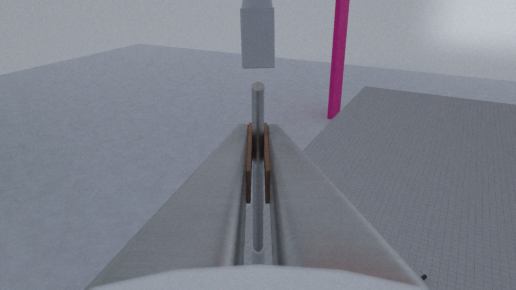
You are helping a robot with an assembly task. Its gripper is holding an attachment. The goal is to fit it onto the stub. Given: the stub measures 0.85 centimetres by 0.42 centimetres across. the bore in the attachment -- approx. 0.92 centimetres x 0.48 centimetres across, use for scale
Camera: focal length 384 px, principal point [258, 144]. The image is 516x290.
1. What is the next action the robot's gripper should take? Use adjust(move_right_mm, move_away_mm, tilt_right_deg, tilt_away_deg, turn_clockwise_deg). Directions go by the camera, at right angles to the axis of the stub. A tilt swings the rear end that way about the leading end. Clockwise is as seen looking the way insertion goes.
adjust(-0.2, 2.9, 1, -10, 0)
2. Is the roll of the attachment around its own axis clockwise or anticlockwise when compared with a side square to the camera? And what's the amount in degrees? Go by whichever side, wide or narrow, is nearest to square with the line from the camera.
0°
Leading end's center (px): [258, 65]
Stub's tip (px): [258, 86]
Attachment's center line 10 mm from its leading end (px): [257, 31]
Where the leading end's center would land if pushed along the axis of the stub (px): [258, 89]
